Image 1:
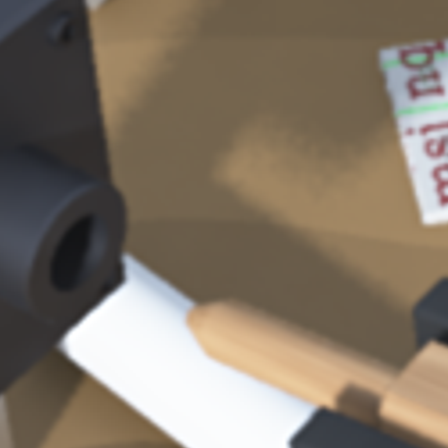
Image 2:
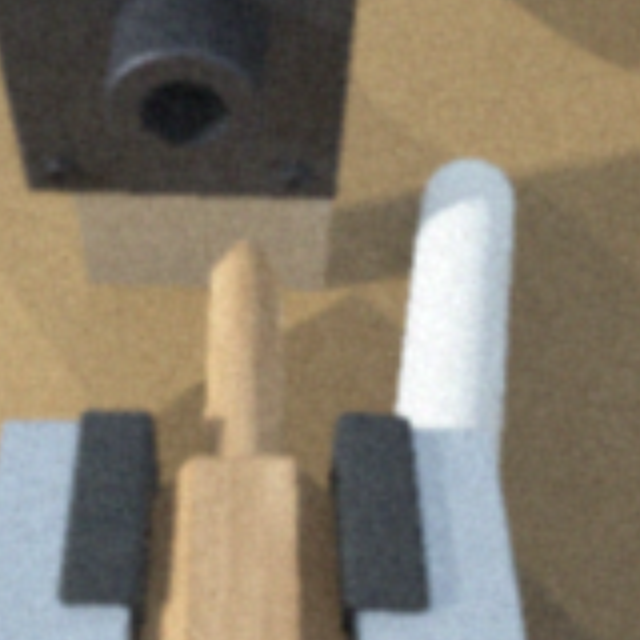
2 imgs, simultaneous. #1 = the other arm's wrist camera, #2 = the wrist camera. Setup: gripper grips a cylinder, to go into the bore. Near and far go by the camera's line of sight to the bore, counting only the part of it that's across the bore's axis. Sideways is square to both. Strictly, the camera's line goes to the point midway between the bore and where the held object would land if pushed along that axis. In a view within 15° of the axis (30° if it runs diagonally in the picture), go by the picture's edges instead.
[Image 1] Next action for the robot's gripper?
Tilt the cylinder's rear end 4 deg down in the image and 3 deg away from the camera, pivoting on its tip. Shift the cylinder 12.8 mm toward the camera. Then guide it straight in.
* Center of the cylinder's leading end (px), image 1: (192, 316)
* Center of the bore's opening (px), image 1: (79, 253)
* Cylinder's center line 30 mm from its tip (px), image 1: (407, 410)
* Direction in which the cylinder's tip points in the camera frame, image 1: [-0.82, -0.26, 0.51]
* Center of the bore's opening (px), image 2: (183, 114)
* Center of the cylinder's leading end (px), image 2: (246, 249)
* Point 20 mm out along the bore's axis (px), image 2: (168, 263)
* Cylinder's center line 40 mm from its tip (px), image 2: (242, 594)
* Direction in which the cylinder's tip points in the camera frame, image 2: [0.04, -0.77, 0.64]
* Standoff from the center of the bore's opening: 9.3 mm
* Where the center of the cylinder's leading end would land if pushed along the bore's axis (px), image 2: (249, 185)
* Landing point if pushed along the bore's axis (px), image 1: (130, 283)
